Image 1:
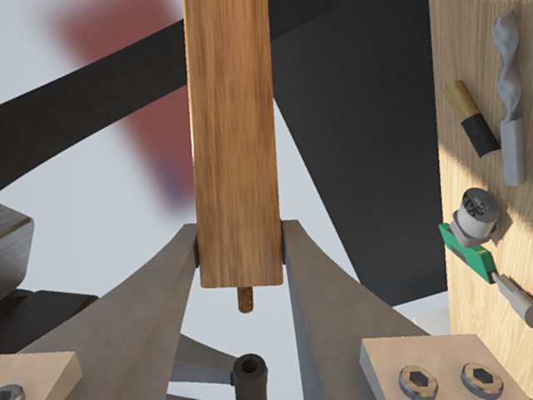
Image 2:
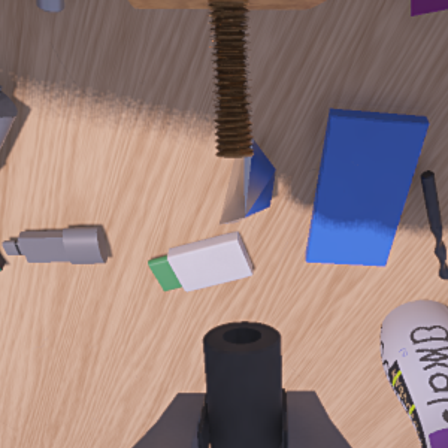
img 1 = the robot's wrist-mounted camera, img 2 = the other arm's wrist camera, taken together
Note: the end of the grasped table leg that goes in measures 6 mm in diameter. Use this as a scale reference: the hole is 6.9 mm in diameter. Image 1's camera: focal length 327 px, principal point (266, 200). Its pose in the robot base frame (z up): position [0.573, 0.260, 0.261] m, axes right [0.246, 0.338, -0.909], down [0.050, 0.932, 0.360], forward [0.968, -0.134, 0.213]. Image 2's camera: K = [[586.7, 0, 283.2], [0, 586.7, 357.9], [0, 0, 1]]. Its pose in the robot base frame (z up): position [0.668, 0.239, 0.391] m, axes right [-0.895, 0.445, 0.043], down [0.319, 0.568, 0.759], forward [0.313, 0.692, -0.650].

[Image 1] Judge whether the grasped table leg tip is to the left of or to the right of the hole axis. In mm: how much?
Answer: 0.0 mm
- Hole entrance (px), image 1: (249, 366)
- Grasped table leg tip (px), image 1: (246, 308)
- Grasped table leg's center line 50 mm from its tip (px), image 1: (238, 184)
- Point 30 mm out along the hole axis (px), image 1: (246, 308)
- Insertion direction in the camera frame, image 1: [0.02, 0.92, 0.38]
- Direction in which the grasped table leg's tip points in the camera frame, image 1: [0.02, 0.92, 0.38]
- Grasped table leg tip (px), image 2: (234, 155)
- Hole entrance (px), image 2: (242, 335)
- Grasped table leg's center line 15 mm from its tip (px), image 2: (230, 43)
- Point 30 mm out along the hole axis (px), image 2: (234, 155)
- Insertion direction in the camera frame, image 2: [0.01, 0.90, 0.44]
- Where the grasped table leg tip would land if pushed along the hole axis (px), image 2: (242, 335)
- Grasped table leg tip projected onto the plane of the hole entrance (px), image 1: (249, 366)
